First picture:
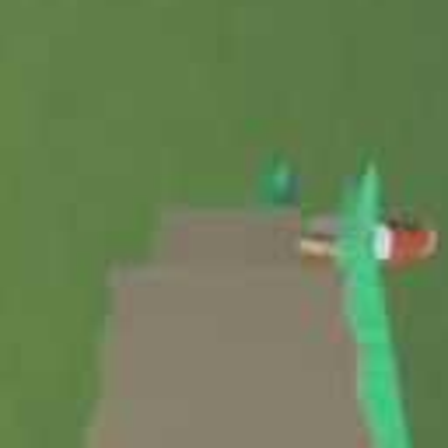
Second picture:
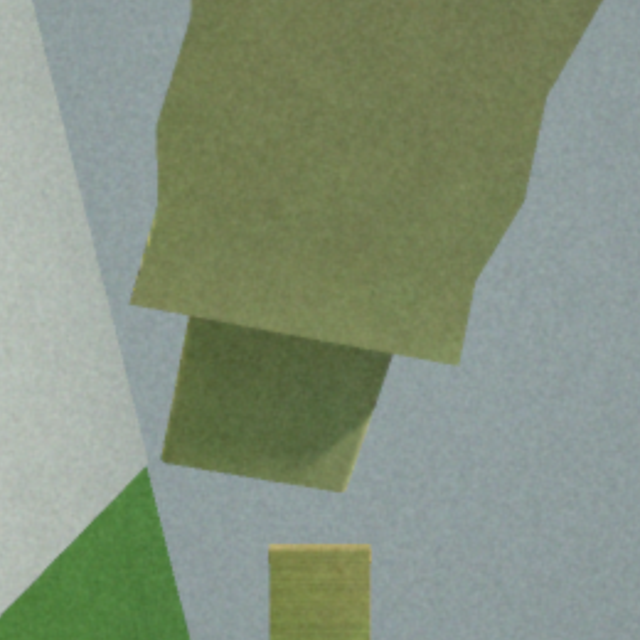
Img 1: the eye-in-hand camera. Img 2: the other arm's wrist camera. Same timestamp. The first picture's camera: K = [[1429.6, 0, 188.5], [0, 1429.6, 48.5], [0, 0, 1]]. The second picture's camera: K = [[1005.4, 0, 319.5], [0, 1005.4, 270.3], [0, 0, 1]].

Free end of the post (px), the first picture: [287, 244]
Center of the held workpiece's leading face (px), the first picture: [227, 238]
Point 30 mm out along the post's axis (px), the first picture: [226, 248]
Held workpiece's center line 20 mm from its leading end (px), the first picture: [228, 354]
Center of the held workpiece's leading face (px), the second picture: [256, 446]
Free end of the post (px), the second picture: [320, 547]
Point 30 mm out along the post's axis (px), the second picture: [320, 135]
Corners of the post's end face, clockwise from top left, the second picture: [269, 544], [370, 544], [371, 550], [268, 550]
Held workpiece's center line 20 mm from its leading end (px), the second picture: [318, 216]
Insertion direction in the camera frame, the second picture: [0.00, 0.99, 0.11]
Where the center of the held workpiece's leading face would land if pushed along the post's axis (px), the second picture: [257, 546]
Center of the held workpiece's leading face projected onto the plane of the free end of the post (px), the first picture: [242, 237]

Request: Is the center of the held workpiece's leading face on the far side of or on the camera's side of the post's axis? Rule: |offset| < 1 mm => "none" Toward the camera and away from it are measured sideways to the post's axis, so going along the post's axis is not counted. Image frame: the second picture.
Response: none

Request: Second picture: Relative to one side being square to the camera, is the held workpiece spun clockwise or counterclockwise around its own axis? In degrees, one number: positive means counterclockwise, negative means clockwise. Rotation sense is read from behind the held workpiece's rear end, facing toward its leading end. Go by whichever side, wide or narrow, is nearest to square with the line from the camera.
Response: 7

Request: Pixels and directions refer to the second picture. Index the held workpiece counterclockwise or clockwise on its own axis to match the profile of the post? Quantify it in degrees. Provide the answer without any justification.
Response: 3° clockwise

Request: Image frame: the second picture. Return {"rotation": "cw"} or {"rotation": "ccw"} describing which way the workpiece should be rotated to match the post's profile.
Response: {"rotation": "cw"}

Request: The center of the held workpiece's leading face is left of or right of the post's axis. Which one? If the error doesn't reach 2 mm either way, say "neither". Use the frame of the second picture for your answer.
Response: Left

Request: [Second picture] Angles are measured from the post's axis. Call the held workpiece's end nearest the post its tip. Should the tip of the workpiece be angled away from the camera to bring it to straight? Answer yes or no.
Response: no

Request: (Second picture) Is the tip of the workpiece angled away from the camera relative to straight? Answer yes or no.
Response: yes

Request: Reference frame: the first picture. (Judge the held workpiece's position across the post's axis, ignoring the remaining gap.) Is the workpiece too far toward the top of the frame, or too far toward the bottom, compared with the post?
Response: Too far toward the top

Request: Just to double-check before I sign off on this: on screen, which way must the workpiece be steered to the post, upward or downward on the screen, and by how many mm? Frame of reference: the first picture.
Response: Downward, 1 mm
